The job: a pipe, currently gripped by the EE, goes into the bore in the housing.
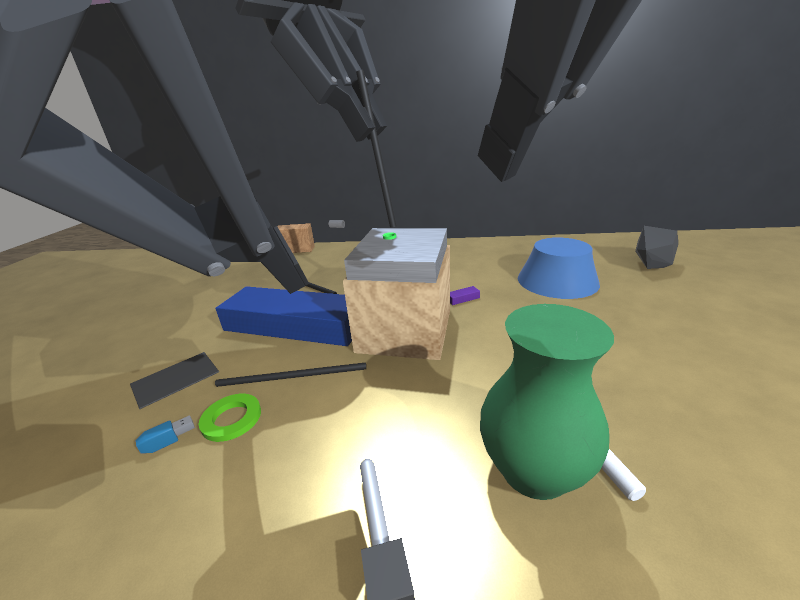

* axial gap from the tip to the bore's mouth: 6.2 mm
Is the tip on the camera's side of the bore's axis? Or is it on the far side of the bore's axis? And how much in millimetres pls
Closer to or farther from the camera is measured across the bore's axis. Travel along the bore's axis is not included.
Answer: Unclear from this view: probably between 7.0 mm to the camera's side and 6.0 mm to the far side. A closer look or another angle would help.
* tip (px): (393, 226)
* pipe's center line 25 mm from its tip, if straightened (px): (391, 199)
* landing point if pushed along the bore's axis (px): (393, 233)
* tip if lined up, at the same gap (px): (388, 228)
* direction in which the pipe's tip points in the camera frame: [0.20, 0.91, 0.35]
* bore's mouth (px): (389, 234)
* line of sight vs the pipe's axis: 80°
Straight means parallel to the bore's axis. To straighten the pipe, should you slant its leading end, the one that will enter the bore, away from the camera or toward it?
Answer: away
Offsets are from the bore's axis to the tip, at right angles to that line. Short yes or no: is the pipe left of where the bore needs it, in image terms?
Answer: No
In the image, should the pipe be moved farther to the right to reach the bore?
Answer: No
